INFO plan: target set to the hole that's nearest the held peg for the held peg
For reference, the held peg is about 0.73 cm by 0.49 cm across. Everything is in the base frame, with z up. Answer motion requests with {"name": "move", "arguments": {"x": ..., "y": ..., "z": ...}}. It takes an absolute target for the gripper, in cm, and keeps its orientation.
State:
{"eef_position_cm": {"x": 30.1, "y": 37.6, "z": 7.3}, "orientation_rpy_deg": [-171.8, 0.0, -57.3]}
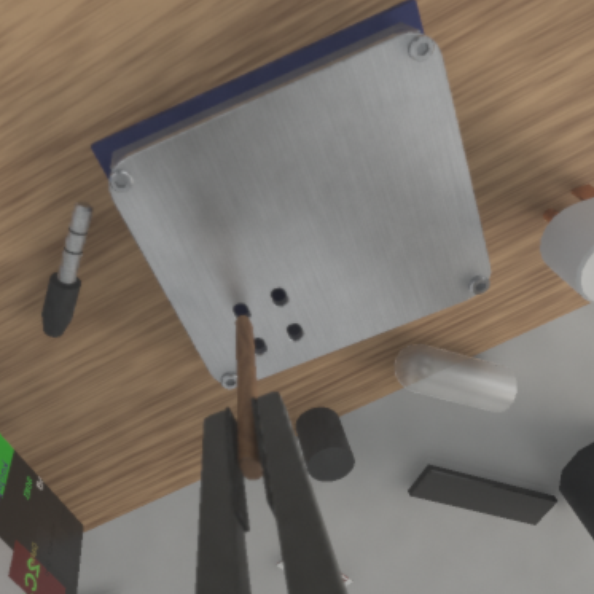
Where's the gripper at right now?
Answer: {"x": 30.1, "y": 37.6, "z": 7.3}
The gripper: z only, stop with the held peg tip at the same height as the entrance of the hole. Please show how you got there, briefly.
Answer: Now at {"x": 30.1, "y": 37.6, "z": 7.3}
Move by {"x": 0.0, "y": 0.0, "z": -0.7}
x: 30.1 + 0.0 = 30.1
y: 37.6 + 0.0 = 37.6
z: 7.3 - 0.7 = 6.6
Final answer: {"name": "move", "arguments": {"x": 30.1, "y": 37.6, "z": 6.6}}
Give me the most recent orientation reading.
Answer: [-171.8, 0.0, -57.3]
